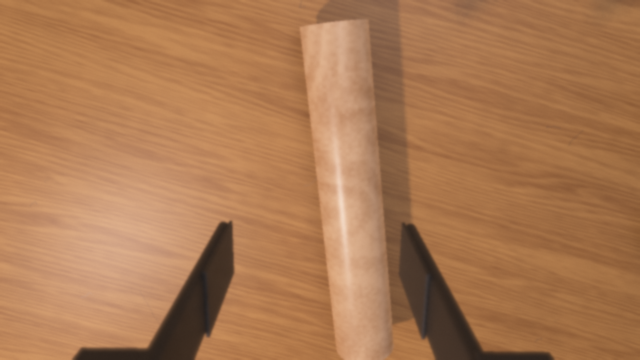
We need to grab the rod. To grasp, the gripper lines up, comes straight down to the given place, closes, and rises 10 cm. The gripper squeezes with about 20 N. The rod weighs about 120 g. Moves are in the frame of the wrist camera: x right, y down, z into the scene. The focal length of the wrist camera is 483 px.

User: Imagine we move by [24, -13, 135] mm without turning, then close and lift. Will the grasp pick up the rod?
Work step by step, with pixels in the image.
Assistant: Open fingertips: [311, 195] and [401, 196]
Their height above the table: 6 mm
Way in: clear.
The fingers overlap it by 30 mm from their tips.
Width at the pads: 38 mm
Once gripped, the pads press on it about 5° from head-on.
Weight: about 120 g
Center of mass: [350, 199], 2 mm horizontally from the middle of where it's gripped
The pads can hold that.
Answer: Yes

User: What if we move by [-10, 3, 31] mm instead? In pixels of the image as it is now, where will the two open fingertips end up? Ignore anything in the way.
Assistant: [220, 242] and [360, 244]

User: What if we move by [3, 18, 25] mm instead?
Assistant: [252, 285] and [396, 286]

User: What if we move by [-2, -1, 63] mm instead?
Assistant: [254, 225] and [373, 226]

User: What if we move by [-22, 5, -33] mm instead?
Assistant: [127, 284] and [336, 286]
